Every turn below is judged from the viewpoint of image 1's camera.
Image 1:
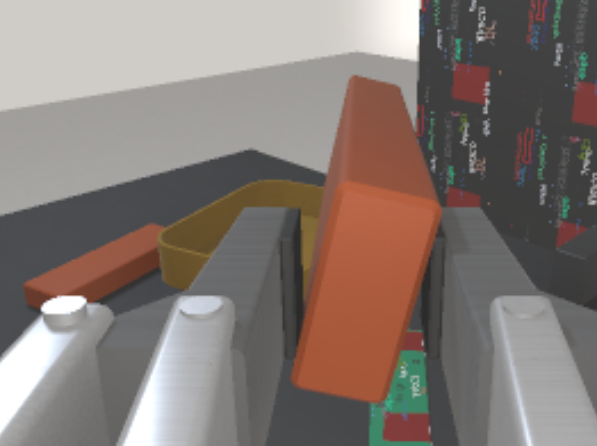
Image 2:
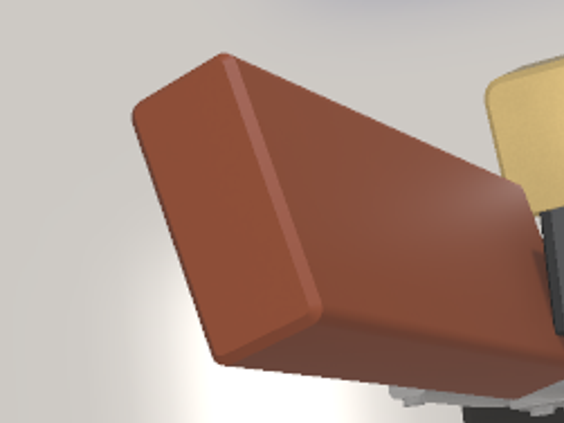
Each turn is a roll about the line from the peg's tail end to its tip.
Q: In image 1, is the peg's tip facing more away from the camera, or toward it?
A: away

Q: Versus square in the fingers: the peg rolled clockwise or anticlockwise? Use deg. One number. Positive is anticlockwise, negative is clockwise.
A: -14

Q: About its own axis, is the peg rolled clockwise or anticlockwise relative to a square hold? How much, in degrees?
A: 14° clockwise
